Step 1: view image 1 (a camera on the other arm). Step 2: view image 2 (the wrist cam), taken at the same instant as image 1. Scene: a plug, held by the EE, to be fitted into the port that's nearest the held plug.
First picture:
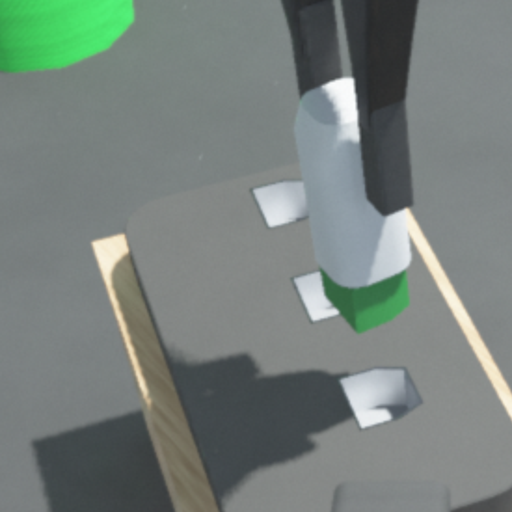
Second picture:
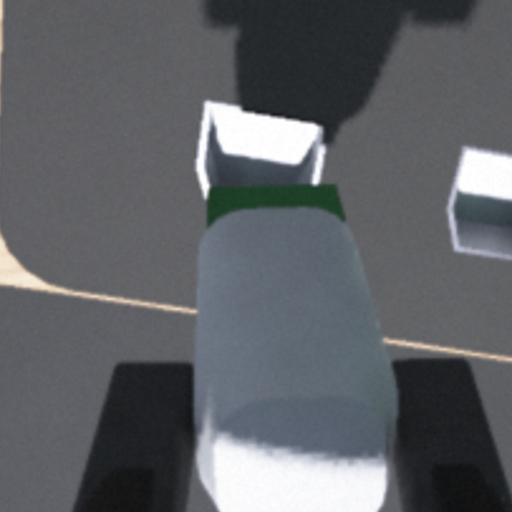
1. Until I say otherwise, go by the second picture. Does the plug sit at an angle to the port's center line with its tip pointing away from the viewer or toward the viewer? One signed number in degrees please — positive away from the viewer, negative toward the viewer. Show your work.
Tip at [272, 238]
50 mm back along its center line: [300, 467]
If it were straight, that would be at [266, 463]
The difference has a component of 3.5 px away from the viewer
At about 9.86 px/mm, that's 3.5 / 9.86 = 0.4 mm
Its tail end leans asin(0.4 / 50) = 0° that way
So: 0
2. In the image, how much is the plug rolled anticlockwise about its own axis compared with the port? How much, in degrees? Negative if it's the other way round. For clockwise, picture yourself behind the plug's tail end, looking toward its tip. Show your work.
Across its tip, its midline runs from [210, 240] to [335, 236]
Matched to the port, that would run from [210, 229] to [333, 246]
So it's rolled about 10° anticlockwise
So: 10
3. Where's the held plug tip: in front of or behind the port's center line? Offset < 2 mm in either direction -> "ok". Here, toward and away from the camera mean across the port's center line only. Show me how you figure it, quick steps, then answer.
The second picture: tip at [272, 238], port at [259, 166]
The first picture: tip at [369, 303], port at [381, 394]
Let g be the gap along the axis, d the offset away from the second picture's camera, and s the offset to the right in the second picture
s ≈ 2.3 mm
In the second picture it looks 8.7 mm out along the axis: 0.31 g + 0.95 d - 0.02 s = 8.7
In the first picture it looks 19.8 mm out along the axis: 0.7 g + 0.25 d + 0.67 s = 19.8
Solving: g = 25.8 mm, d = 0.8 mm
So: ok
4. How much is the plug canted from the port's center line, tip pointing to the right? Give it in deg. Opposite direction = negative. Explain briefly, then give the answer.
Tip at [272, 238]
50 mm back along its center line: [300, 467]
If it were straight, that would be at [266, 463]
The difference has a component of 34.7 px to the right
At about 11.87 px/mm, that's 34.7 / 11.87 = 2.9 mm
Its tail end leans asin(2.9 / 50) = 3° that way, so its tip points to the left
So: -3
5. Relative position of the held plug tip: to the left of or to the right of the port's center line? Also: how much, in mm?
right, 2.3 mm
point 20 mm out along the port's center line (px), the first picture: [373, 331]
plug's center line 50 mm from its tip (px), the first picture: [341, 102]
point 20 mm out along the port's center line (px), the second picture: [256, 215]
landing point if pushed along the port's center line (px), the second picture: [274, 171]
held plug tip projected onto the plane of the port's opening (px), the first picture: [379, 387]
